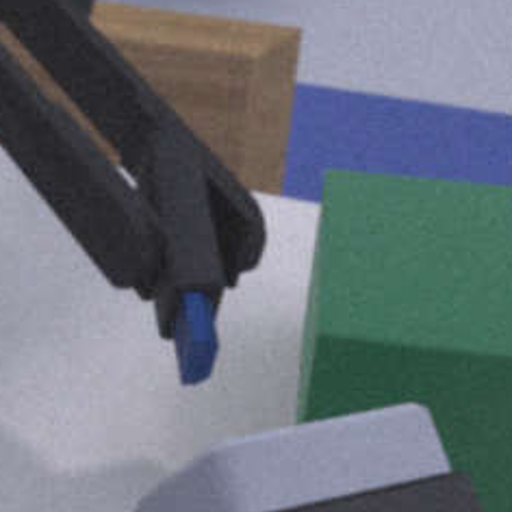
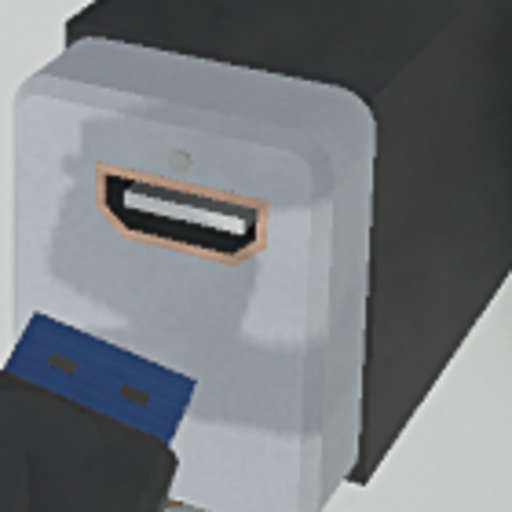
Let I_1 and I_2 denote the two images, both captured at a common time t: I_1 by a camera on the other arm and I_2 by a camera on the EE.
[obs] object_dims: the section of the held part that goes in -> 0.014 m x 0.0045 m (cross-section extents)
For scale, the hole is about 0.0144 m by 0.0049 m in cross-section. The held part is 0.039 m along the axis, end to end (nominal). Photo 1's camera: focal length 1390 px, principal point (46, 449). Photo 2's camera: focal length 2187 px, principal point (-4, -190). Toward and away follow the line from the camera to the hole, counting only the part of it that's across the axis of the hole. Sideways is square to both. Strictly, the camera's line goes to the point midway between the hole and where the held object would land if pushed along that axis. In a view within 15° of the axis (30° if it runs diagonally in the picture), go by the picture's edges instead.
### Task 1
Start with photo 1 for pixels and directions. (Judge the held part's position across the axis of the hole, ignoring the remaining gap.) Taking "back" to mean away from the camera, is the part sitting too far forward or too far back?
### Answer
too far back
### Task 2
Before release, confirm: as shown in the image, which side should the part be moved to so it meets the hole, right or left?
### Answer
Left
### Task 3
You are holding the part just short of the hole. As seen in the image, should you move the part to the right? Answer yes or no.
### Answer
No
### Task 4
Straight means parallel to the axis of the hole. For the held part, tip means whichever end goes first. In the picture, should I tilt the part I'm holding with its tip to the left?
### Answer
No
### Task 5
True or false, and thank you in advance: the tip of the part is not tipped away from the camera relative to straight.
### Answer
True
